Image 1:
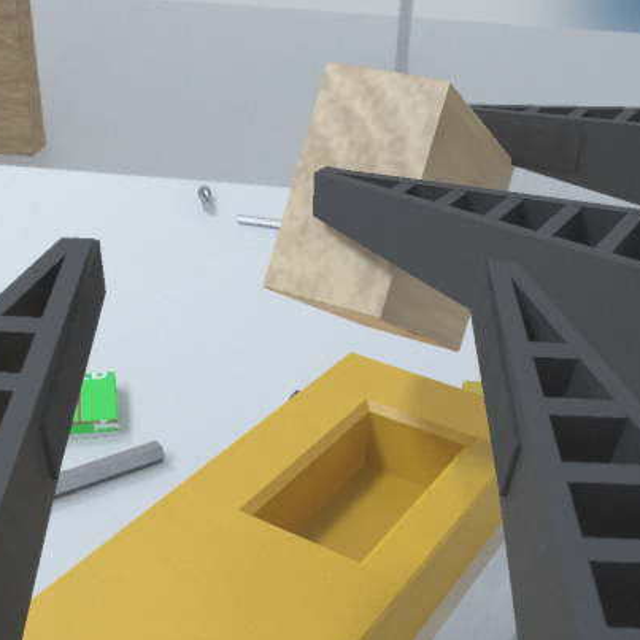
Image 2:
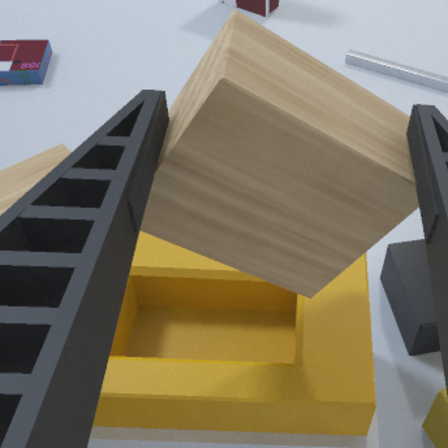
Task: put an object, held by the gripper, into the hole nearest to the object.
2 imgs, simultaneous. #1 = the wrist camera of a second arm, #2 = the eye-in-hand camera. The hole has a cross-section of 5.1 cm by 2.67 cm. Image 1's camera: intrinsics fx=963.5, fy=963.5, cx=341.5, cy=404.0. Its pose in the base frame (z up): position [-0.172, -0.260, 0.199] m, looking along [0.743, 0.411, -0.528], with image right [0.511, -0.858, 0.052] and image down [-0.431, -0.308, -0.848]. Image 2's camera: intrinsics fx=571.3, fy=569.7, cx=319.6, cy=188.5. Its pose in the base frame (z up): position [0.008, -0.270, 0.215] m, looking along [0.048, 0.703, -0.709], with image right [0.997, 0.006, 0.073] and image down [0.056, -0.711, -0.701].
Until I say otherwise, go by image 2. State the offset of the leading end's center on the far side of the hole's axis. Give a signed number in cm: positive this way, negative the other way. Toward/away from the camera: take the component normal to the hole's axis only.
+0.39
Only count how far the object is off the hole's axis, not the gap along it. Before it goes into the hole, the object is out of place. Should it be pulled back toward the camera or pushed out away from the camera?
Pulled back
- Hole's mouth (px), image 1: [365, 471]
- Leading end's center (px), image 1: [369, 322]
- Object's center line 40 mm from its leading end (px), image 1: [422, 141]
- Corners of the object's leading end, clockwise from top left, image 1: [265, 288], [378, 319], [456, 351], [361, 325]
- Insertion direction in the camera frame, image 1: [-0.05, 0.85, 0.53]
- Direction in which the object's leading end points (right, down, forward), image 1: [-0.28, 0.96, 0.05]
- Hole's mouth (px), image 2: [207, 313]
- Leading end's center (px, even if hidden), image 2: [227, 224]
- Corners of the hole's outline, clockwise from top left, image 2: [128, 271], [298, 279], [295, 360], [104, 352]
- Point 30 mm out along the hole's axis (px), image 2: [199, 247]
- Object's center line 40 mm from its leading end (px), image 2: [320, 119]
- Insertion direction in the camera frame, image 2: [-0.07, 0.70, 0.71]
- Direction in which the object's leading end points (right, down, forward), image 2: [-0.58, 0.59, 0.56]
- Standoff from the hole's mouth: 3.32 cm
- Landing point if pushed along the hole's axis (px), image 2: [232, 298]
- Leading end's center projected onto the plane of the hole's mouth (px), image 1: [359, 450]
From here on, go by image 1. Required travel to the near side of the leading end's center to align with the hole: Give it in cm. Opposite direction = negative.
+0.81
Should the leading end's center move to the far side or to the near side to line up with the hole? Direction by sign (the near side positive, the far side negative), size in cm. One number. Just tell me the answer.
+0.81
